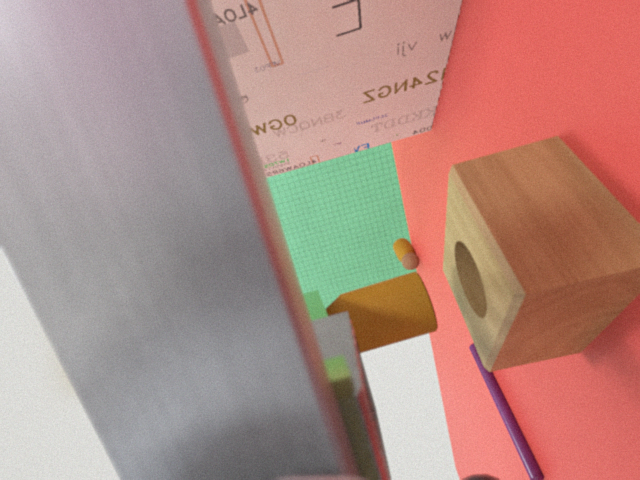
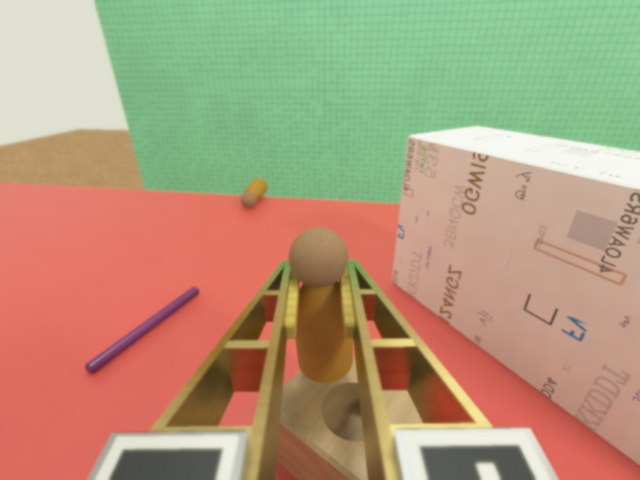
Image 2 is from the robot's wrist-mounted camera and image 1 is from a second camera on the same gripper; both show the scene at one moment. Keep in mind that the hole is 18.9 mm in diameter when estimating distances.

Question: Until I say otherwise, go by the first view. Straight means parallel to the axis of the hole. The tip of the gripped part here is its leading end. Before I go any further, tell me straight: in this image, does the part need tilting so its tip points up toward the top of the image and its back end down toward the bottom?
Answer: No
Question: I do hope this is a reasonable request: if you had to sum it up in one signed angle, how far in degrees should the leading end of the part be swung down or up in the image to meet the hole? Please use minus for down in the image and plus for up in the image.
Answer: -3°
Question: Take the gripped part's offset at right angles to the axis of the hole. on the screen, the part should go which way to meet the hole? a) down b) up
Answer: b
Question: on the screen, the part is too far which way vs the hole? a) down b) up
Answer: a
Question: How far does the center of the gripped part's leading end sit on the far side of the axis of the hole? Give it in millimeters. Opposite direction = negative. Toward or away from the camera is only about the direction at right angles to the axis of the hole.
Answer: 12.6
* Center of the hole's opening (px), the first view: (469, 278)
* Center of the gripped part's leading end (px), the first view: (426, 300)
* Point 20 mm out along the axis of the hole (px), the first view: (387, 298)
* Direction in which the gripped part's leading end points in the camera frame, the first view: [0.95, -0.31, -0.08]
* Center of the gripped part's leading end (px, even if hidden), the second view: (325, 360)
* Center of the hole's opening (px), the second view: (353, 409)
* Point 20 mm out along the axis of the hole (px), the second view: (356, 361)
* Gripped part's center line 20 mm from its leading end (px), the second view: (322, 311)
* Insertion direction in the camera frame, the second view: [0.01, 0.88, 0.47]
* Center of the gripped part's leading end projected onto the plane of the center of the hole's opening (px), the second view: (325, 380)
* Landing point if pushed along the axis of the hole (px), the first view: (460, 292)
